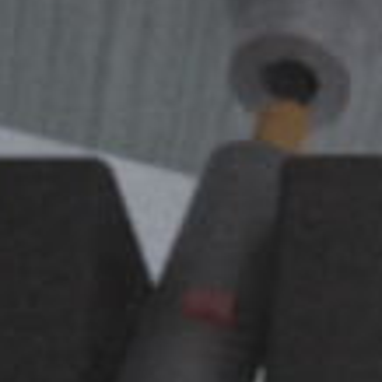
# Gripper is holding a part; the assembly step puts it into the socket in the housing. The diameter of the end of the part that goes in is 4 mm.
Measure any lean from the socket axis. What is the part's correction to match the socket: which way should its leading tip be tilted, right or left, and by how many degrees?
Left, 4 degrees
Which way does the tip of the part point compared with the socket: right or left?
Right
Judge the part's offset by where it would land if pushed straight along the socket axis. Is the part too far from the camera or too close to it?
Too far from the camera, by 2.6 mm.
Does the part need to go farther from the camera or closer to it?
Closer to the camera, by 2.6 mm.
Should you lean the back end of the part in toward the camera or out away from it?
toward
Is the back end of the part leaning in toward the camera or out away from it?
away
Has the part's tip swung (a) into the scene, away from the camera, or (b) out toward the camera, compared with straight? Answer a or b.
b
